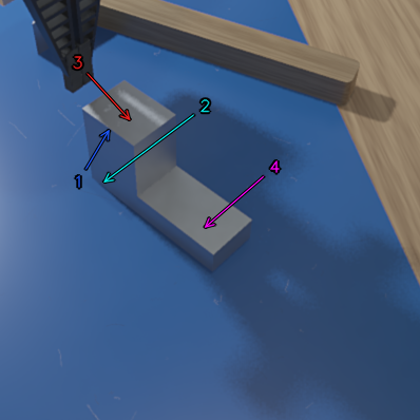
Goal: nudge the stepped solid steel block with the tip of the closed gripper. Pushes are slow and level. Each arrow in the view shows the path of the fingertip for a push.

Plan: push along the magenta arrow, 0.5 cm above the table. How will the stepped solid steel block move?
It slides, and turns clockwise by about 25° (seen from above).
